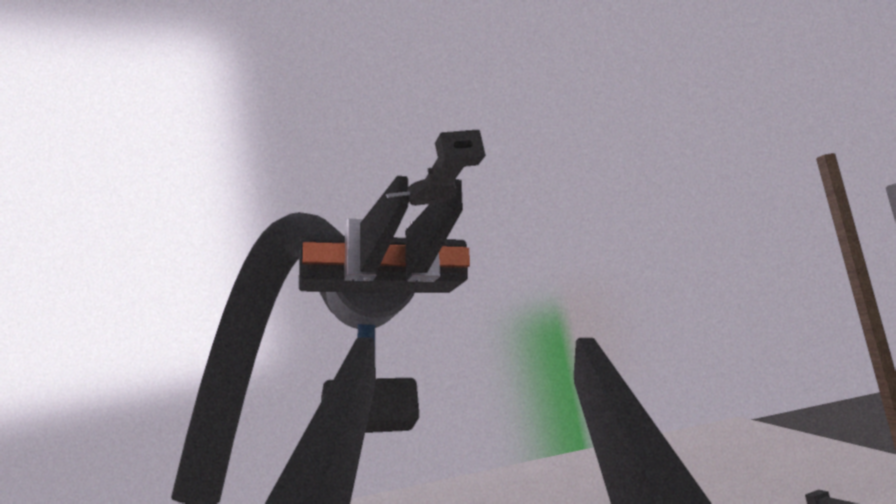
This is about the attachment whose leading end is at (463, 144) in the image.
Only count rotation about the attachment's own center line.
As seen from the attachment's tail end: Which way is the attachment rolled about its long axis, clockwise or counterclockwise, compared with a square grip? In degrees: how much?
clockwise, 10°
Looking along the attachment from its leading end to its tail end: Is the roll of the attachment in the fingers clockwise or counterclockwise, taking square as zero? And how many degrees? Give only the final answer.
counterclockwise, 10°
